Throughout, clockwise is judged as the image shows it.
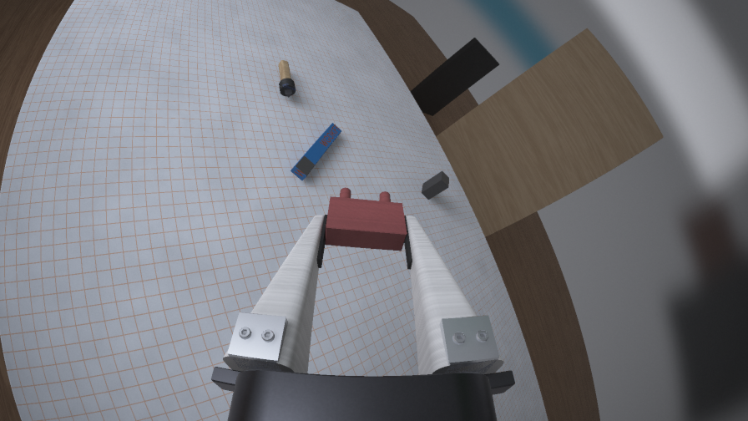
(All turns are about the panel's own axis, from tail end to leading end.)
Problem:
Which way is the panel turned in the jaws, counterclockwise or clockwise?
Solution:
clockwise
